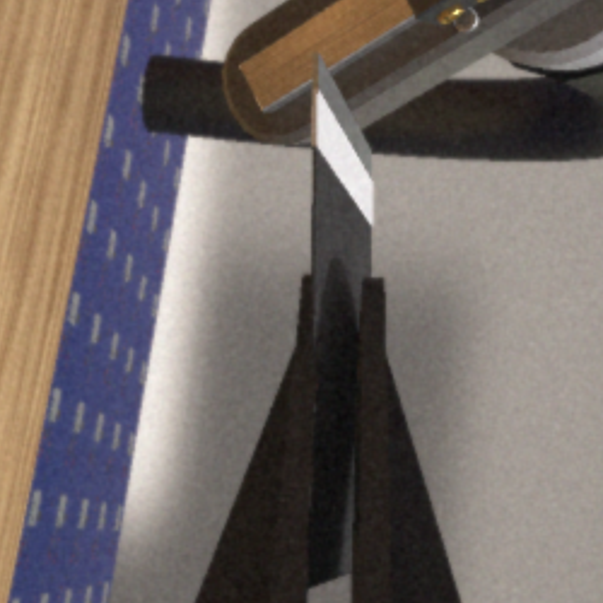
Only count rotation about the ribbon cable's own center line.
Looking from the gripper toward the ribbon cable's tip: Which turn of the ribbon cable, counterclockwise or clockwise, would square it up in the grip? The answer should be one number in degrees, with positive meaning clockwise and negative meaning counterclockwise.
13
